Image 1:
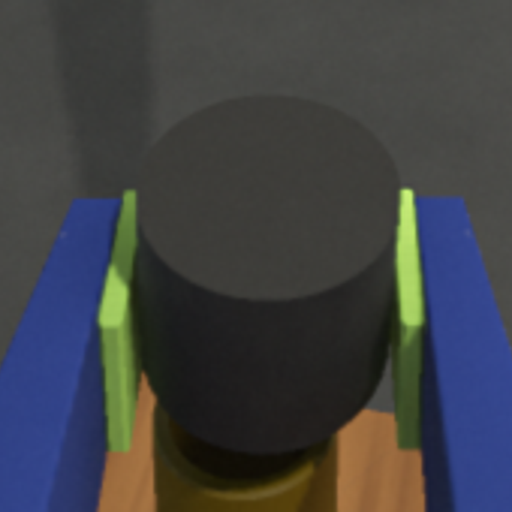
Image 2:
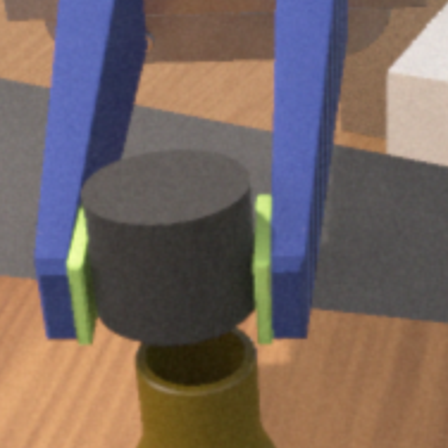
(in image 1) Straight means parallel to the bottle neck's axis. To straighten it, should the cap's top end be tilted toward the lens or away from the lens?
Away from the lens, 6 degrees.

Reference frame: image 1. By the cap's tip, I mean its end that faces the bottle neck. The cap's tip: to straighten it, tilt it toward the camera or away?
Toward, by 6°.

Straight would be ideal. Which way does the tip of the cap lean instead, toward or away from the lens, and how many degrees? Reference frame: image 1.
Away from the lens, 6°

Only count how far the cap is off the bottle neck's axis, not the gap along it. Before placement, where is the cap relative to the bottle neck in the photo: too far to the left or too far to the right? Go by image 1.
It's too far to the right.
